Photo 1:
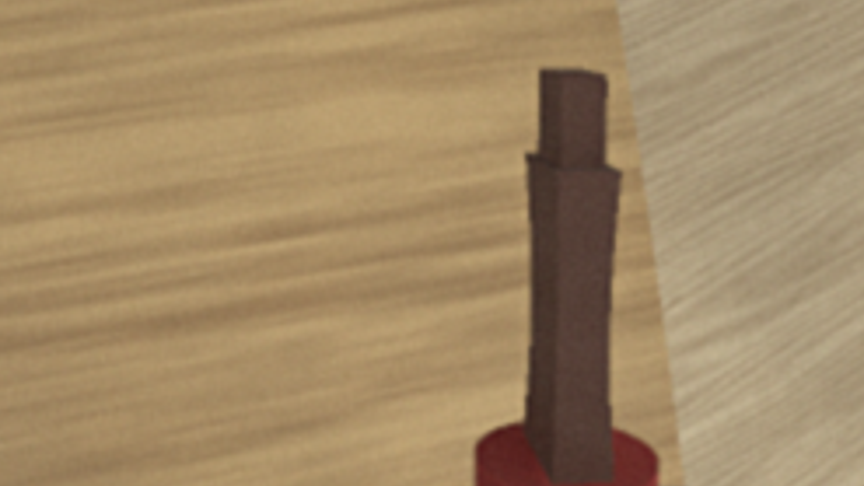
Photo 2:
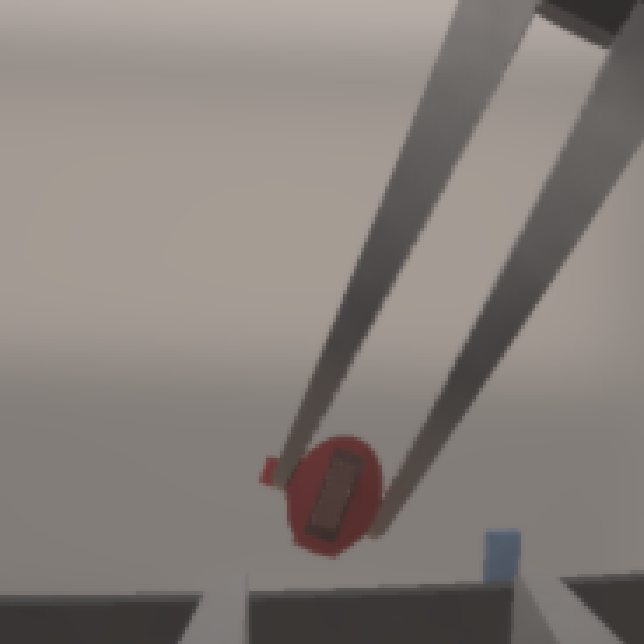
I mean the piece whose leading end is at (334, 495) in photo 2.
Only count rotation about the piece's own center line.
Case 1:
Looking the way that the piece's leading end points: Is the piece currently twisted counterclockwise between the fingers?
no
